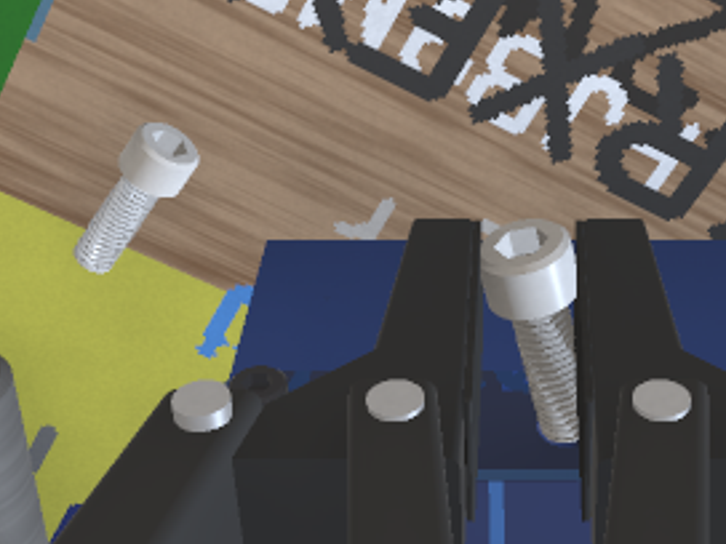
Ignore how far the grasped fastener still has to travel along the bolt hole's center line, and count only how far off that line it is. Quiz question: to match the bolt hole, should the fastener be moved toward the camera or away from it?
Away from it
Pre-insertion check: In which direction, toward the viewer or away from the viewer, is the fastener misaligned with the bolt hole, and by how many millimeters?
Toward the viewer, 3.3 mm
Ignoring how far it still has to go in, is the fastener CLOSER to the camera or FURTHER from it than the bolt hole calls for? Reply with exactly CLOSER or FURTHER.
CLOSER
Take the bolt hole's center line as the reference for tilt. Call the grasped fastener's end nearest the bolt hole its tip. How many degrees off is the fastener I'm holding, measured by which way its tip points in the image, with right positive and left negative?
12.2°
